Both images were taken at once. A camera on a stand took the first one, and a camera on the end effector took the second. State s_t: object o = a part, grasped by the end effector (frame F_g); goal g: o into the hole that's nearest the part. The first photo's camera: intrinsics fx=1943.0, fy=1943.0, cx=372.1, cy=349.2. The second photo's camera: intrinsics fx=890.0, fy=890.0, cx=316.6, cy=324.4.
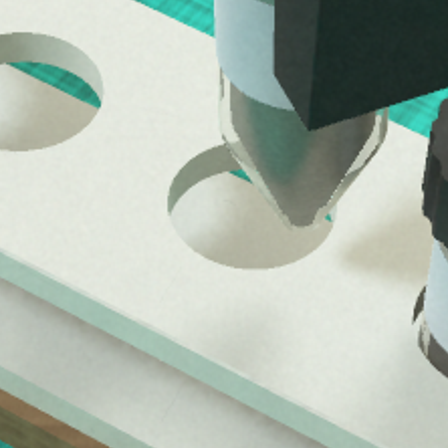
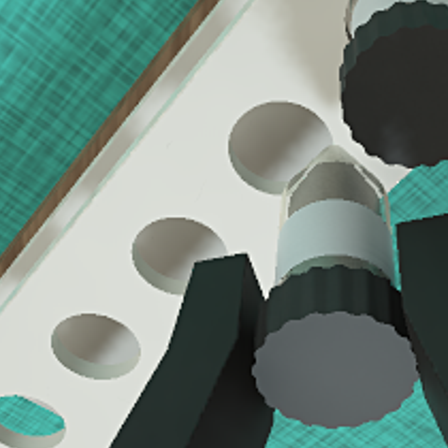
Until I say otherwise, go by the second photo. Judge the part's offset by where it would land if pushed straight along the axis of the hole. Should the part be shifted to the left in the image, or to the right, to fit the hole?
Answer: It should be shifted to the left.
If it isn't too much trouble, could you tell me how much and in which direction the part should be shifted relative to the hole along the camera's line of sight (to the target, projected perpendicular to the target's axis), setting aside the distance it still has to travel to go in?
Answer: 4.5 mm away from the camera
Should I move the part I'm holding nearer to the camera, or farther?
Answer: I should move it farther.
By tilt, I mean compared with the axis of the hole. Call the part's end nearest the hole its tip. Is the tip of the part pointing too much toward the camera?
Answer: Yes
